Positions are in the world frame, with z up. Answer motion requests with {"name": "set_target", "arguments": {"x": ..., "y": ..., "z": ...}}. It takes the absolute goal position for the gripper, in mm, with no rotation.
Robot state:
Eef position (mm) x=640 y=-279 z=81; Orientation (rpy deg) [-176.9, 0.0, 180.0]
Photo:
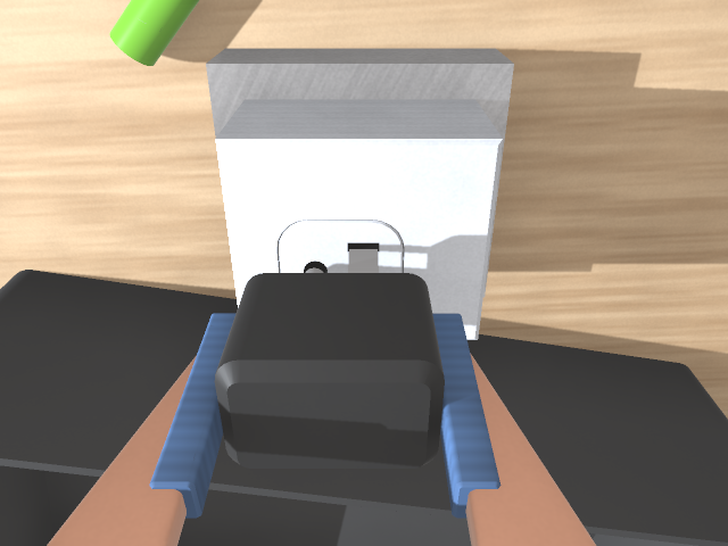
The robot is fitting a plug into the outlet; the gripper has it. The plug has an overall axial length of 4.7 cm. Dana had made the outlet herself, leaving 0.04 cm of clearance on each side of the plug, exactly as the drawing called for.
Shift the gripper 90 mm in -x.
{"name": "set_target", "arguments": {"x": 550, "y": -279, "z": 81}}
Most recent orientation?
[-176.9, 0.0, 180.0]
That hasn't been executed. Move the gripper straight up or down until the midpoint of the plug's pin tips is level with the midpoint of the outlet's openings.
{"name": "set_target", "arguments": {"x": 640, "y": -279, "z": 79}}
